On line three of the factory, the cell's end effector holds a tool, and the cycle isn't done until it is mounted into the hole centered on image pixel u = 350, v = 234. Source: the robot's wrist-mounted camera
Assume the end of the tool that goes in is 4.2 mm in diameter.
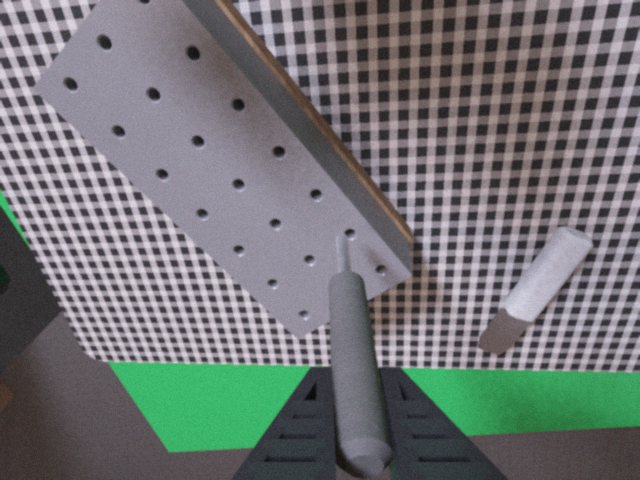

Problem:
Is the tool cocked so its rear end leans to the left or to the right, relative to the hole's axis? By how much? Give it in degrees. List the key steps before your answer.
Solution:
Tip at [341, 230]
50 mm back along its center line: [349, 313]
If it were straight, that would be at [330, 318]
The difference has a component of 18.5 px to the right
At about 3.6 px/mm, that's 18.5 / 3.6 = 5.1 mm
Its rear end leans asin(5.1 / 50) = 6° that way, so its tip points to the left
Final answer: 6° right
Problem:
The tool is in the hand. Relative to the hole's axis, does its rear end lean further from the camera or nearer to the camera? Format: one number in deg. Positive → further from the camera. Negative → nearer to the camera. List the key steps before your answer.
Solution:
If it were straight, the tool would be seen about 30° from end-on
It's seen about 27° from end-on
Its rear end leans 30 - 27 = 3° nearer to the camera, so its tip points further from the camera
Final answer: -3
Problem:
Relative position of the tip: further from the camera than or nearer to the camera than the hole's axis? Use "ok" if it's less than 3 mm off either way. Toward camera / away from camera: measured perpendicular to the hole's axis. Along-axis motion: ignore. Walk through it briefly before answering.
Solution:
Tip at [341, 230], hole at [350, 234]
Gap along the axis ≈ 13.3 mm
Pushed straight in, it lands at [343, 214]
Its miss has a component of 19.1 px nearer to the camera
Scale that way ≈ 2.12 px/mm
Offset = 19.1 / 2.12 = 9.0 mm
Final answer: Nearer
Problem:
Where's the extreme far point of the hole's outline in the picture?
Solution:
[349, 239]
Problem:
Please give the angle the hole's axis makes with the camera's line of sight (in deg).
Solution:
30
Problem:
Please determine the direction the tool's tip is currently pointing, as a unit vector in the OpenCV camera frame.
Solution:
[0.00, -0.48, 0.88]
